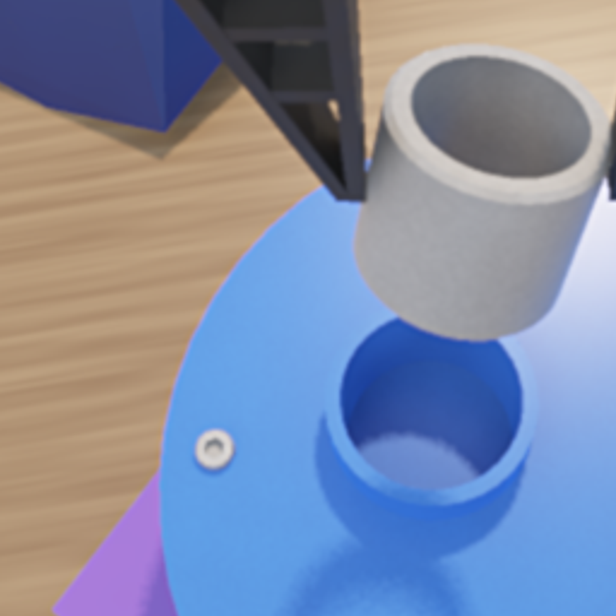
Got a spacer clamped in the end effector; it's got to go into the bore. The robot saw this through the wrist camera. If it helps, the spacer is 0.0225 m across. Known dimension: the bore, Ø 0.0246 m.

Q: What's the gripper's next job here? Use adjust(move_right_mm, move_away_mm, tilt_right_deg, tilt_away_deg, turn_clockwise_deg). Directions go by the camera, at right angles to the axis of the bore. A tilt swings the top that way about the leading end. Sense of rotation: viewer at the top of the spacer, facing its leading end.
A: adjust(-2.2, -2.0, -9, -20, 0)

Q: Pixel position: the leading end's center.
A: (458, 255)

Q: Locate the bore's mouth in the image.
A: (431, 397)

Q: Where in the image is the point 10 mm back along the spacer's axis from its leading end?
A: (478, 188)

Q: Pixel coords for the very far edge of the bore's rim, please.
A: (436, 311)

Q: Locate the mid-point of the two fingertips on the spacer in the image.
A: (485, 178)

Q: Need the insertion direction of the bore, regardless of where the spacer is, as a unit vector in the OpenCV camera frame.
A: [0.05, 0.47, 0.88]

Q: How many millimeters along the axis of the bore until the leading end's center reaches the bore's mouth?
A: 43.3 mm

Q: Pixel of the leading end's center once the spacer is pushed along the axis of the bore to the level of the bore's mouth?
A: (448, 384)
